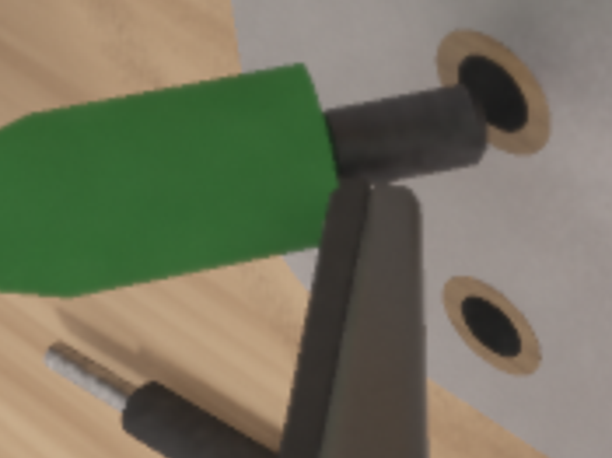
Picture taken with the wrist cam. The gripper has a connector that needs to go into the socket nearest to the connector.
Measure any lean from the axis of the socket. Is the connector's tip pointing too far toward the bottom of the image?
Yes

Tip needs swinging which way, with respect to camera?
Away from the camera.

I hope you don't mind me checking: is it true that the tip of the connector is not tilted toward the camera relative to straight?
No

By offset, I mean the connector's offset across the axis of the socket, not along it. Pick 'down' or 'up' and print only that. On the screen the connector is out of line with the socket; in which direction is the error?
down

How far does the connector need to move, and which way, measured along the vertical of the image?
0.9 mm toward the top

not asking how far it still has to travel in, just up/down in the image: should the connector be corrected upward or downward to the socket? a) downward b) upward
b
